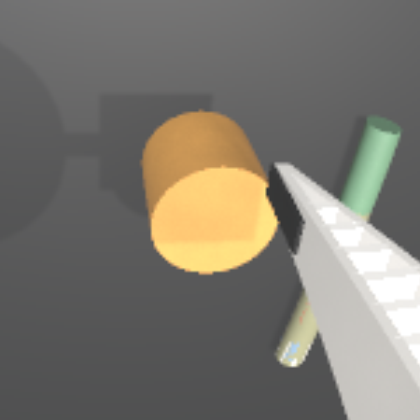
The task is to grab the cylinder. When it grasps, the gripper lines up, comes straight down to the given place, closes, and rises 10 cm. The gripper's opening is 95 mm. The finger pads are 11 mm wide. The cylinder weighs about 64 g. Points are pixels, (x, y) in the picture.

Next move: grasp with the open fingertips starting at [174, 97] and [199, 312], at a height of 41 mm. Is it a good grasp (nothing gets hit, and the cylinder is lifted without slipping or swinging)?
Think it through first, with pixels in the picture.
Way in: clear.
The fingers overlap it by 3 mm from their tips.
Width at the pads: 44 mm
Once gripped, the pads press on it about 5° from head-on.
Weight: about 64 g
Center of mass: [205, 189], 9 mm horizontally from the middle of where it's gripped
The pads can hold that.
Answer: Yes
